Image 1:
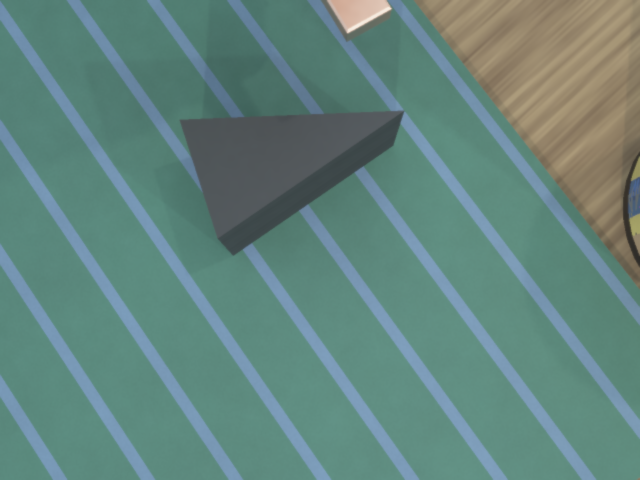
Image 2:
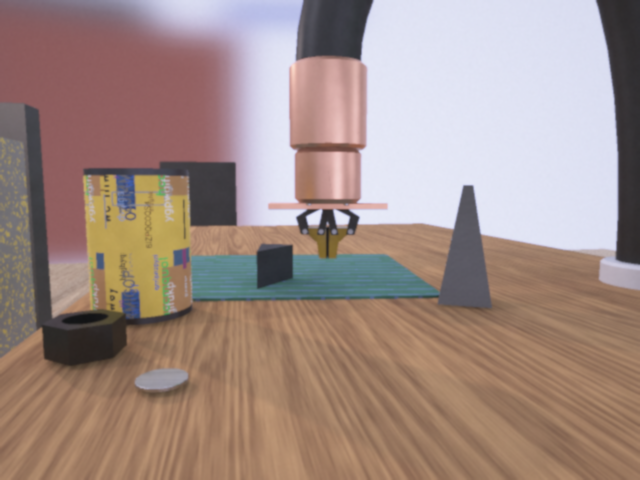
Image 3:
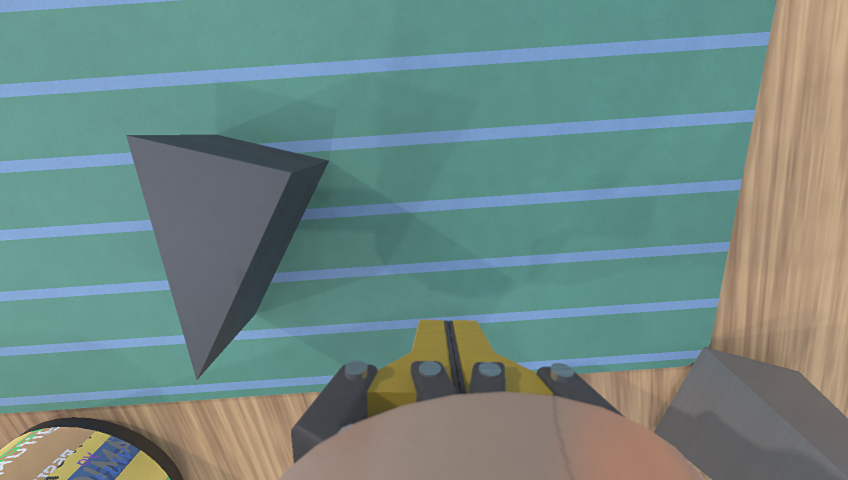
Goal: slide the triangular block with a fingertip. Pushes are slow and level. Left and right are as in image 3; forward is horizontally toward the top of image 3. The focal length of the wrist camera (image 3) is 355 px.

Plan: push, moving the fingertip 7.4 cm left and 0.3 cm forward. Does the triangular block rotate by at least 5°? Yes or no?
Yes

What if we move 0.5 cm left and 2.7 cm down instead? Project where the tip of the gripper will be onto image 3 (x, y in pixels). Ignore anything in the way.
[428, 302]
